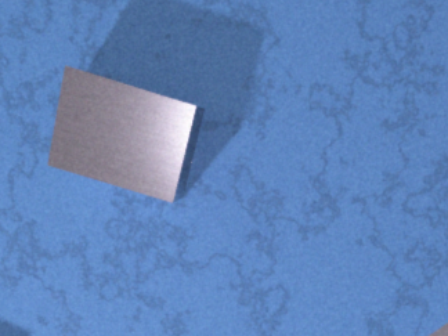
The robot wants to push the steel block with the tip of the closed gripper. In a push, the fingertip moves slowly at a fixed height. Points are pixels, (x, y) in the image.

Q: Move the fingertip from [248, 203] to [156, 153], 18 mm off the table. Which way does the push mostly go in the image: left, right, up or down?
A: left

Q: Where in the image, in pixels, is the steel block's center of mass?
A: [128, 136]

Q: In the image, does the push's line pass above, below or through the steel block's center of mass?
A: Through it

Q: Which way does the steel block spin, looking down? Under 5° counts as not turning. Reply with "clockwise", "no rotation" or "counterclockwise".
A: no rotation
